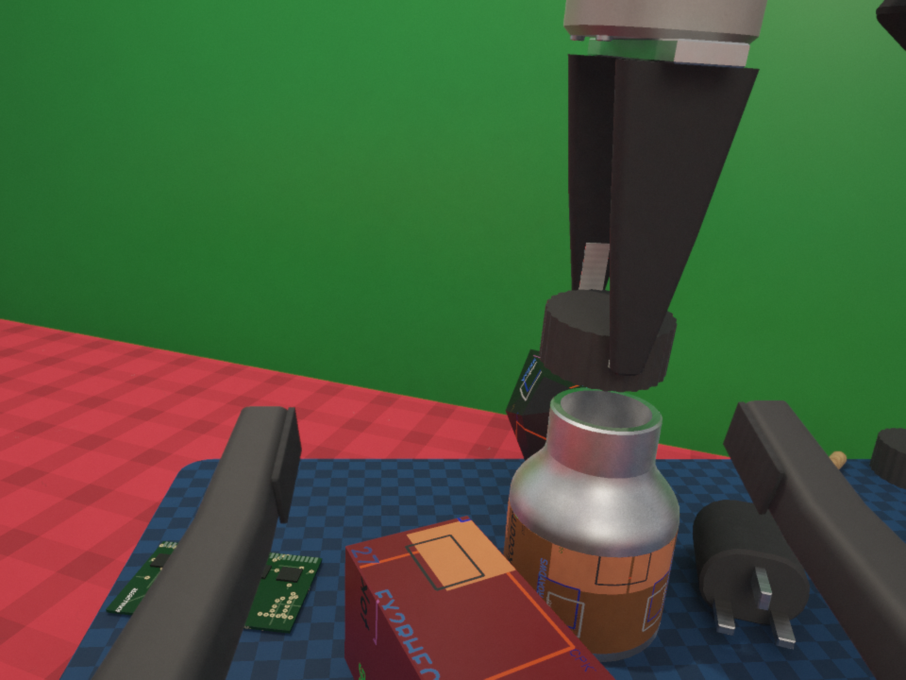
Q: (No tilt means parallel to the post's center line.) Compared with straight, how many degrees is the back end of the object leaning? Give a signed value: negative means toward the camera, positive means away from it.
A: -6°
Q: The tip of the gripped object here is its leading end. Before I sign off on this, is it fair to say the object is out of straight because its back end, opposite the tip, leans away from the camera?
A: No
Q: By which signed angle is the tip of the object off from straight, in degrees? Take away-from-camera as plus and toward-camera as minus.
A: +6°
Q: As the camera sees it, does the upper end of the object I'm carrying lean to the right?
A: Yes
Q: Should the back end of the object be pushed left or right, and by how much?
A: Left, 2°
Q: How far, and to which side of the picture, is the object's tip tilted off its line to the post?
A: 2° to the left
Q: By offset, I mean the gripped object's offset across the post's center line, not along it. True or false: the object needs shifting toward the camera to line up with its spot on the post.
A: True
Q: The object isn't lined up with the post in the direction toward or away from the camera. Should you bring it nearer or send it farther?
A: Nearer
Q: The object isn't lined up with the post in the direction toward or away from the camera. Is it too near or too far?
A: Too far
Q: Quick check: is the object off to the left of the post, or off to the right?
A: It's off to the left.
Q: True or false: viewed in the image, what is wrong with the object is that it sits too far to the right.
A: False
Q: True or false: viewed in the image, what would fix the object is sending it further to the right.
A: True
